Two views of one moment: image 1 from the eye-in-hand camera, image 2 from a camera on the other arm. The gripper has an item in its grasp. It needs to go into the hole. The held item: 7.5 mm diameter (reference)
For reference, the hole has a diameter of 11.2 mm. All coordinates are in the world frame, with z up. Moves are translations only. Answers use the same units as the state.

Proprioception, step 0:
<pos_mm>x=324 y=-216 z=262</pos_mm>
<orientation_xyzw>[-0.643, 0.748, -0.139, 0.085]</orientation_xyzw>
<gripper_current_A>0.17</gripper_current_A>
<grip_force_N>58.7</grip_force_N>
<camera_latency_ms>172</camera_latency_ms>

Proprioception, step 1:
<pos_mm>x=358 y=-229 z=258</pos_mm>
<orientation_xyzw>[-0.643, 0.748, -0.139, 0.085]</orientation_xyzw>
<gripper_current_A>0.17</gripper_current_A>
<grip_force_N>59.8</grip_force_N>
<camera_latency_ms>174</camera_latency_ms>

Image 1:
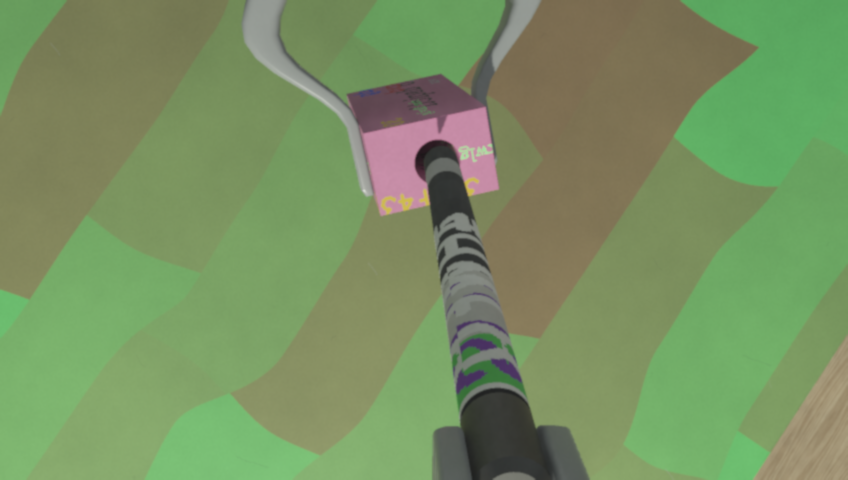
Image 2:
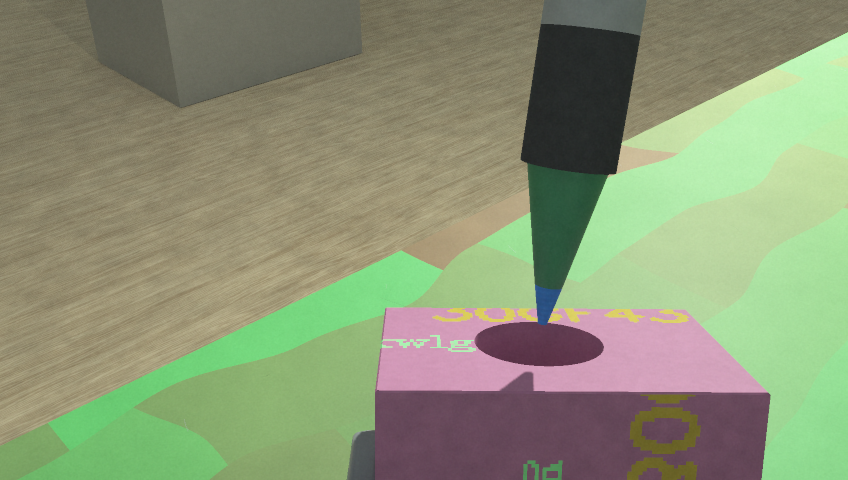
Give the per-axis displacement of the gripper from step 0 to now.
x=34 y=-13 z=-4

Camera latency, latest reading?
174 ms
